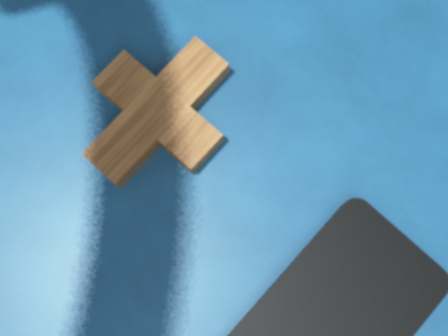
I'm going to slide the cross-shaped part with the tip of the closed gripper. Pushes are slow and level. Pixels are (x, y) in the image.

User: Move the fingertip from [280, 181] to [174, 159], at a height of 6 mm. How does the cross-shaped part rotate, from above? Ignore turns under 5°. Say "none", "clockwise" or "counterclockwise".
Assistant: clockwise
